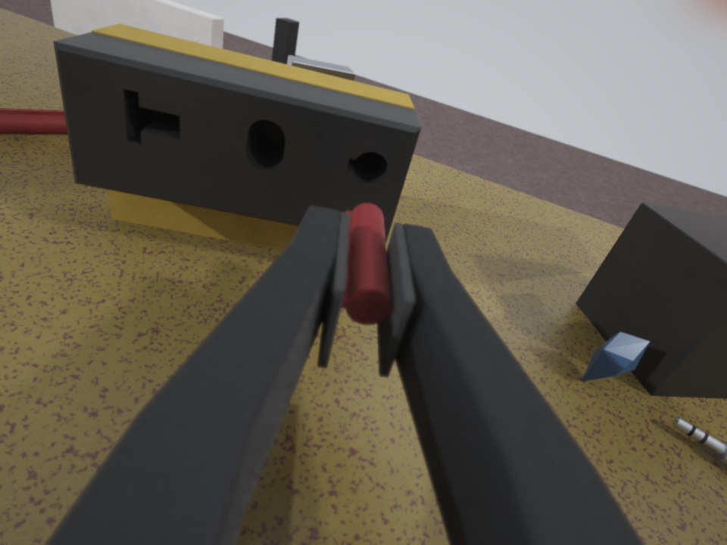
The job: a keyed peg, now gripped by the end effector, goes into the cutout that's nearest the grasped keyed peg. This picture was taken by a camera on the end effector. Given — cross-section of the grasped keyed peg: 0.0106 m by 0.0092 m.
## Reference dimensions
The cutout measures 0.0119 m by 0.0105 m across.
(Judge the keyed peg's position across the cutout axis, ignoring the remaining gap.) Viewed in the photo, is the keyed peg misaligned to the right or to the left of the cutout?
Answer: Left

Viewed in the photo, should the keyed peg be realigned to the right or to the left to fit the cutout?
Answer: Right

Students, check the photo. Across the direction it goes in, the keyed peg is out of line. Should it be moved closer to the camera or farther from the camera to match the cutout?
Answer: Closer

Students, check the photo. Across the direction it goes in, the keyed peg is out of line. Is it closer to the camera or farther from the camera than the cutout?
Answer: Farther
